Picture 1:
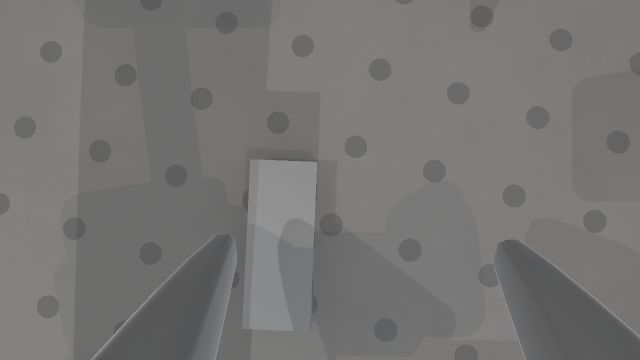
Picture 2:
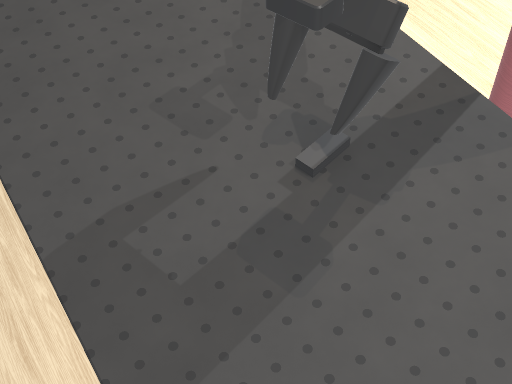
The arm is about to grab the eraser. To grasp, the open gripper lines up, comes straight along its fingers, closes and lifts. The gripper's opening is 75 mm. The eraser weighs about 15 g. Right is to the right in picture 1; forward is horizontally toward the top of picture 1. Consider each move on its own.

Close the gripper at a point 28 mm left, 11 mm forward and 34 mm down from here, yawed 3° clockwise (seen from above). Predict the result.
It's held firmly, and lifts cleanly.

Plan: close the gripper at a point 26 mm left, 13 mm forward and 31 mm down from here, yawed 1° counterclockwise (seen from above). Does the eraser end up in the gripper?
Yes

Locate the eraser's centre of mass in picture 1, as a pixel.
[281, 243]

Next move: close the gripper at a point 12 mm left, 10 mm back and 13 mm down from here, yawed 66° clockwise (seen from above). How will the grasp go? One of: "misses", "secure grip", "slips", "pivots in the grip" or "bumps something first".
misses

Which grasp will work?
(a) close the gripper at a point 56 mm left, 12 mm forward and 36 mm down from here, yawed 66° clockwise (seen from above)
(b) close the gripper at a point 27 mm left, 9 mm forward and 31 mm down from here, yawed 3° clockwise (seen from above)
(b)

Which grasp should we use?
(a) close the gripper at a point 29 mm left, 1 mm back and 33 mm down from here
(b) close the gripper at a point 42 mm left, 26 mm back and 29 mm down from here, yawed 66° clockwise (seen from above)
(a)

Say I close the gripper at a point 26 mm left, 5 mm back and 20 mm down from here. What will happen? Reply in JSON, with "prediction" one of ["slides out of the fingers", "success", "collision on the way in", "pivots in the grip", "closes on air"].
{"prediction": "closes on air"}

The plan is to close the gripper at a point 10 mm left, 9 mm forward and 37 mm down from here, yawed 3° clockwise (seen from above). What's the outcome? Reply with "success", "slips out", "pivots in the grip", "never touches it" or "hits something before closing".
success

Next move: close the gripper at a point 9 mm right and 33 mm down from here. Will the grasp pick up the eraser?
No.

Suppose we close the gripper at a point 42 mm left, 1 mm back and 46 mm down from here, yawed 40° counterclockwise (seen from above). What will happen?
A finger hits the table on the way in.
